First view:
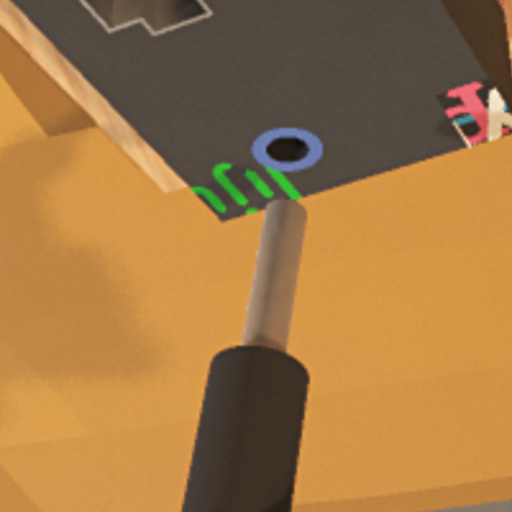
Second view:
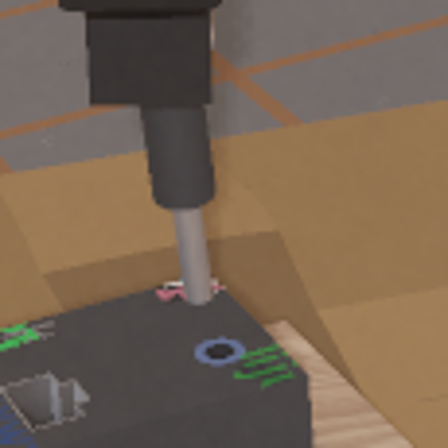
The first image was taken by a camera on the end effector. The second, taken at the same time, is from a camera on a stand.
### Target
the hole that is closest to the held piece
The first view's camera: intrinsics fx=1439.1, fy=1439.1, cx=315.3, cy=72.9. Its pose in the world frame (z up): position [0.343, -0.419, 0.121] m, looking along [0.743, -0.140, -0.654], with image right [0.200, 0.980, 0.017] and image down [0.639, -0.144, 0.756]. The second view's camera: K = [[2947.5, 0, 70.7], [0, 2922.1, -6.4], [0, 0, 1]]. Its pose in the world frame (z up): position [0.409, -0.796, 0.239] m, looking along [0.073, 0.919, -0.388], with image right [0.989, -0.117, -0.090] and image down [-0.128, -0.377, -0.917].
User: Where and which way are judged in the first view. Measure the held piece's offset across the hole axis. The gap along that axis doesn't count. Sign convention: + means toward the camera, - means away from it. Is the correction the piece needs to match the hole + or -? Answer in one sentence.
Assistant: The correction is -.

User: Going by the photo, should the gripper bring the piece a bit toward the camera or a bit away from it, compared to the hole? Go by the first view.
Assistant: A bit away from the camera, 2.2 mm.

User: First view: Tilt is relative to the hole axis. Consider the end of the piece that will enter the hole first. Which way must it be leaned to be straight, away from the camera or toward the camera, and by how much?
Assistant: Toward the camera, 2°

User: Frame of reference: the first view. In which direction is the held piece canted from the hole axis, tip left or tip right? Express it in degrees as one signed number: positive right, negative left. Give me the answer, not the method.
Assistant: +8

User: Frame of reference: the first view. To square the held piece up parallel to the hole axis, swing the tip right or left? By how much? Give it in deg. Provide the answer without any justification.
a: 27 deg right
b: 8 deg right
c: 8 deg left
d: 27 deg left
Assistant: c
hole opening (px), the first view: (287, 149)
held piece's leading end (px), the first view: (287, 207)
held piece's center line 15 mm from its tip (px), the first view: (264, 343)
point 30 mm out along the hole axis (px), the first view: (289, 426)
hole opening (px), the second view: (219, 351)
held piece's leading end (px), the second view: (199, 298)
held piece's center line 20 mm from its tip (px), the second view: (182, 180)
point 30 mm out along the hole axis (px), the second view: (203, 159)
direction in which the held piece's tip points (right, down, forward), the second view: [0.13, 0.85, 0.51]
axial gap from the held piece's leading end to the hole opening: 8.5 mm
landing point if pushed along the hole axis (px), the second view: (204, 352)
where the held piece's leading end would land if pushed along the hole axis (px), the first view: (286, 135)
